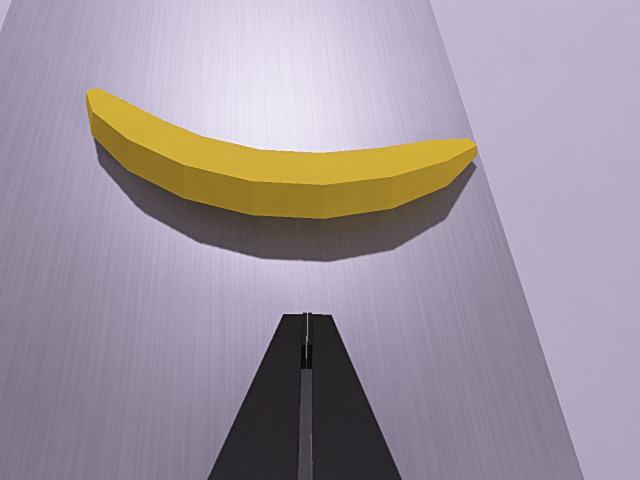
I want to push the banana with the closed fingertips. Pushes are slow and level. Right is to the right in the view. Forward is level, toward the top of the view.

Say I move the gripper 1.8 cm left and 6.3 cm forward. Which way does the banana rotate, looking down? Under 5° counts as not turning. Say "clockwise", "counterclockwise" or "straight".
straight

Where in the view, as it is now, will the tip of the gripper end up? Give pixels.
(266, 173)

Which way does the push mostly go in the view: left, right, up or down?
up

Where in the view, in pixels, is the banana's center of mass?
(264, 165)
